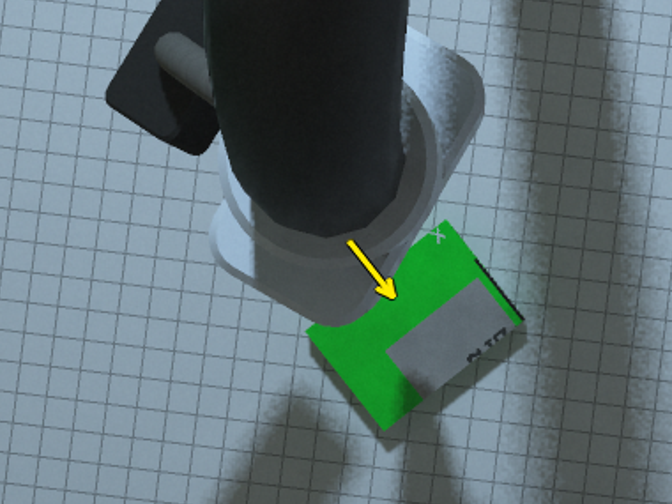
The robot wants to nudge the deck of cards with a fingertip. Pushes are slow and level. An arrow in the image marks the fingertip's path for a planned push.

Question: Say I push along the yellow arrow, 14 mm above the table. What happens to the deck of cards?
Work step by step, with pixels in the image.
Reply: The push goes from [350, 242] to [392, 295].
In the image, it goes mostly down.
The center of mass is at [415, 324].
The push's line passes through the center of mass.
Pushing down, through the center of mass, slides it with almost no turn.
Answer: It slides along with almost no turn.
